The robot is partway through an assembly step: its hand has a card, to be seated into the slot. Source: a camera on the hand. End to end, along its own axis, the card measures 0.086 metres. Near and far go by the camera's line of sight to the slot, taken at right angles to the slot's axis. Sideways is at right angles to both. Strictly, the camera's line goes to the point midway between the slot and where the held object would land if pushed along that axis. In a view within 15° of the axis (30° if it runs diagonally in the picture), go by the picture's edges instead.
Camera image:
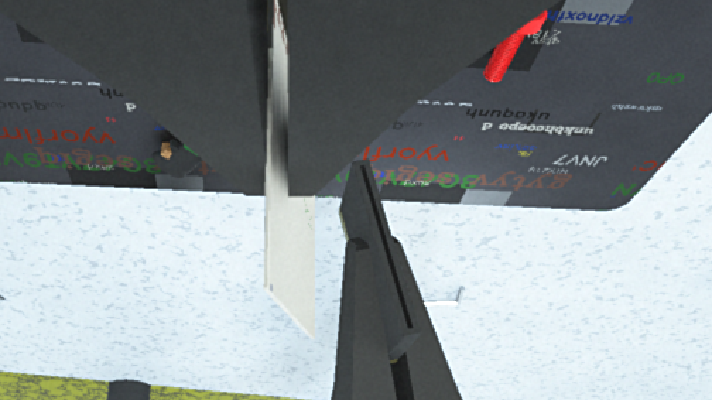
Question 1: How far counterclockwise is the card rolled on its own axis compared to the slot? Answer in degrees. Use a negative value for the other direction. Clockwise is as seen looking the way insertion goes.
-13

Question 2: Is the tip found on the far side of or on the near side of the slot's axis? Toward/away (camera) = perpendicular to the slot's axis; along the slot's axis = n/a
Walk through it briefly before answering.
Tip at (313, 243), slot at (385, 242)
Gap along the axis ≈ 12.9 mm
Pushed straight in, it lands at (309, 258)
Its miss has a component of 40.6 px to the near side
Scale that way ≈ 3.04 px/mm
Offset = 40.6 / 3.04 = 13.4 mm
=> near side

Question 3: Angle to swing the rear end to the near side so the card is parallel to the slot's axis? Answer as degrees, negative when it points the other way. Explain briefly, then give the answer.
Tip at (313, 243)
50 mm back along its center line: (293, 191)
If it were straight, that would be at (331, 161)
The difference has a component of 38.5 px to the near side
At about 4.09 px/mm, that's 38.5 / 4.09 = 9.4 mm
Its rear end leans asin(9.4 / 50) = 11° that way, so its tip points to the far side
=> -11

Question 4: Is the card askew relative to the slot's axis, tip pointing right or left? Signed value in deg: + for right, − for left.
6

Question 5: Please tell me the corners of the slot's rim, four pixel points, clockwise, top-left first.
(360, 167), (365, 167), (412, 325), (407, 326)

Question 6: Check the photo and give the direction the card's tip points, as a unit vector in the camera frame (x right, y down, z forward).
[0.13, 0.30, 0.94]

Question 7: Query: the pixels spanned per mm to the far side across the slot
3.0

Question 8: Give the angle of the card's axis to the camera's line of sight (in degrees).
14
